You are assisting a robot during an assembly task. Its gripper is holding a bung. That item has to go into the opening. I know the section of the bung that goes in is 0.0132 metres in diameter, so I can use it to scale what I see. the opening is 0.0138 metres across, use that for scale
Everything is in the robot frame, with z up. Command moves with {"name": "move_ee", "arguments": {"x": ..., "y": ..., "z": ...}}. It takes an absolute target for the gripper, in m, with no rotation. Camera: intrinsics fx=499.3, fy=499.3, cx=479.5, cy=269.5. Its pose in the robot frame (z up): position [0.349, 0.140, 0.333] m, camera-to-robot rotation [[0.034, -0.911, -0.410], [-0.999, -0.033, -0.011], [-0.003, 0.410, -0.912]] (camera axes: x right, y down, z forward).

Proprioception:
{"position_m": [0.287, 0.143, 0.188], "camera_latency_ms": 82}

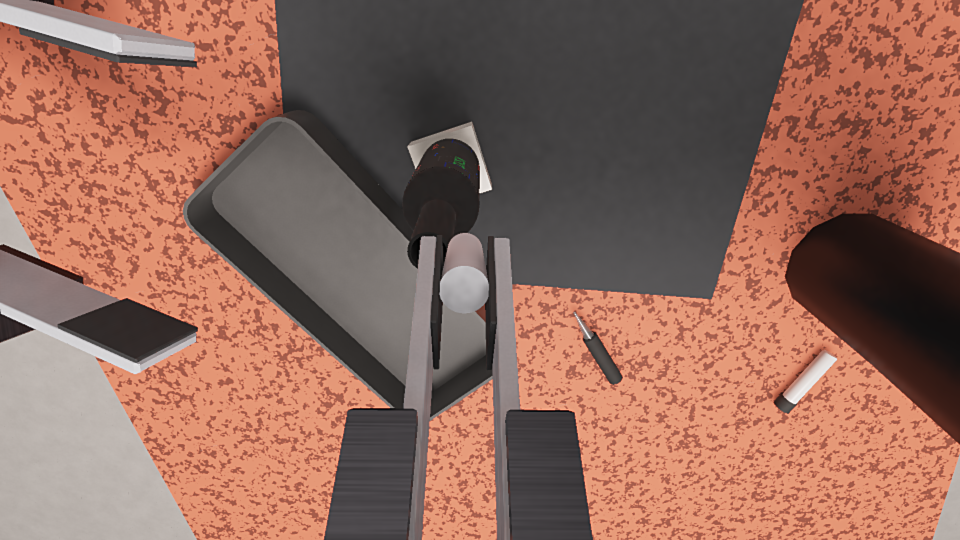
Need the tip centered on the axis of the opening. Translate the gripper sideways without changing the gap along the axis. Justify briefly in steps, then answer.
Now at [0.287, 0.143, 0.188]
Move by [-0.005, 0.014, 0.000]
x: 0.287 - 0.005 = 0.282
y: 0.143 + 0.014 = 0.157
z: 0.188 + 0.000 = 0.188
Answer: {"name": "move_ee", "arguments": {"x": 0.282, "y": 0.157, "z": 0.188}}
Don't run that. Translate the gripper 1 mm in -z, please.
{"name": "move_ee", "arguments": {"x": 0.287, "y": 0.143, "z": 0.187}}
